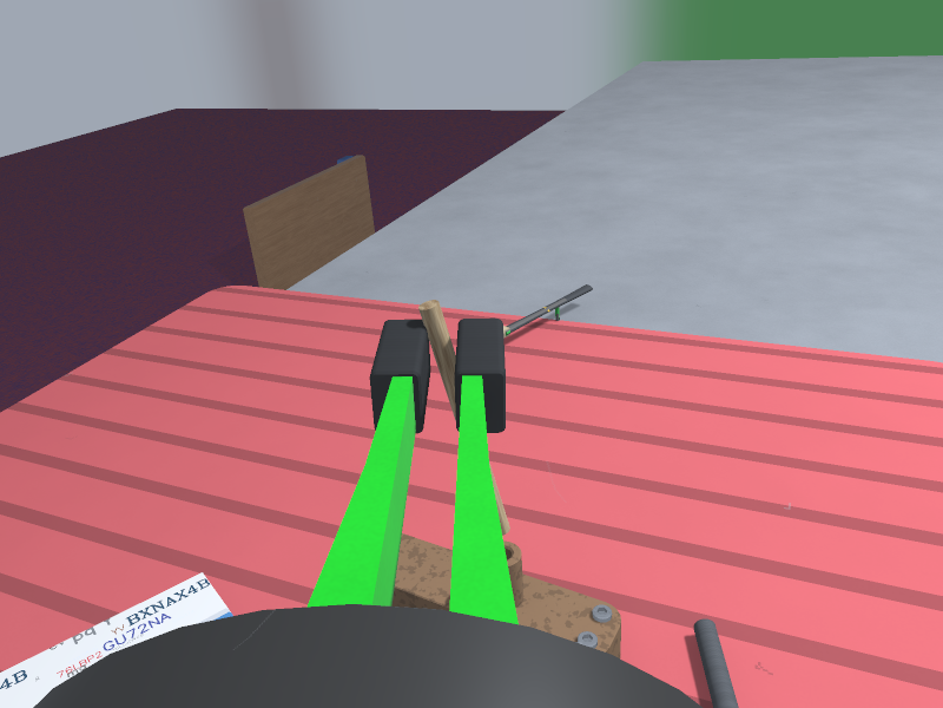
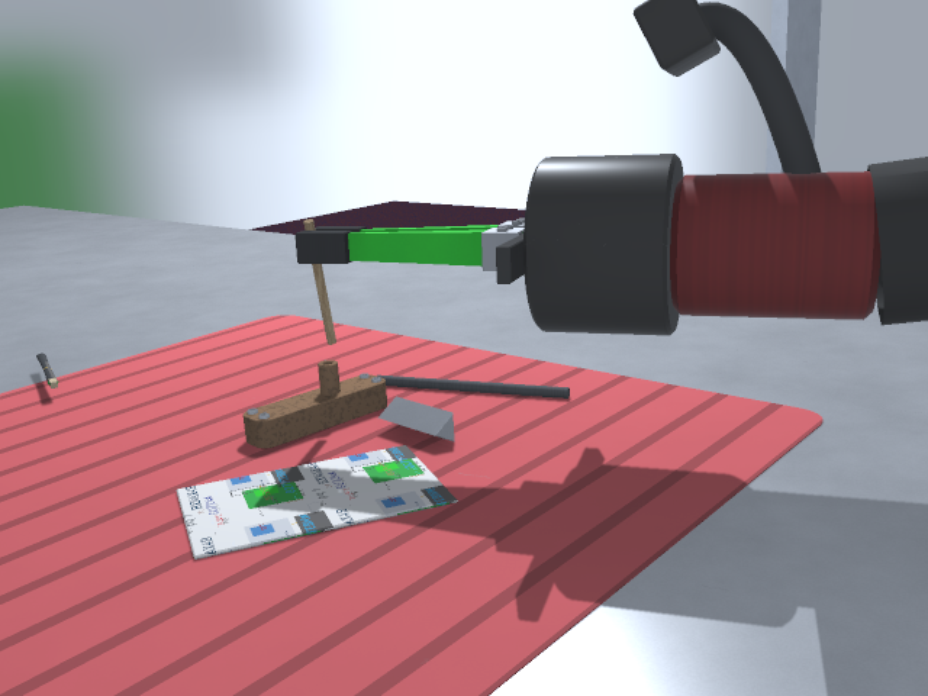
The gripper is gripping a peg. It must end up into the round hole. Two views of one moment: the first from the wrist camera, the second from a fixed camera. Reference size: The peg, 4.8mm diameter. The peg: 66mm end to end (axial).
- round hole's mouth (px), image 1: (502, 552)
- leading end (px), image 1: (501, 529)
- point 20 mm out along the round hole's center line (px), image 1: (498, 493)
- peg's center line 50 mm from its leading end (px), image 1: (448, 365)
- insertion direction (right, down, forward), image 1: [0.07, 0.88, 0.46]
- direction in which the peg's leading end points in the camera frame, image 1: [0.27, 0.85, 0.45]
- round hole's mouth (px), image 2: (327, 362)
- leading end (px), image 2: (332, 342)
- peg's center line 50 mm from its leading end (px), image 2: (314, 251)
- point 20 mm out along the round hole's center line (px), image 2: (323, 325)
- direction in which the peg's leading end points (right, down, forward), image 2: [0.11, 0.88, 0.46]
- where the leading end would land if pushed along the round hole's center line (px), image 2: (333, 362)
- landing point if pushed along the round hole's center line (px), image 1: (503, 561)
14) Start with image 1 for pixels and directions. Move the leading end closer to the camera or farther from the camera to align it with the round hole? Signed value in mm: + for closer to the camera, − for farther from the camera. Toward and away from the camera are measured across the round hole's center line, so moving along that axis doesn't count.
-3
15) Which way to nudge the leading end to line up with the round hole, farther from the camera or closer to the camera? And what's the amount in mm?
farther, 3 mm
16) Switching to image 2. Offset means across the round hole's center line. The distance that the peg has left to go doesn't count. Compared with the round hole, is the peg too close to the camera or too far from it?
Too close
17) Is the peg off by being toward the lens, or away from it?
Toward the lens, 1 mm.
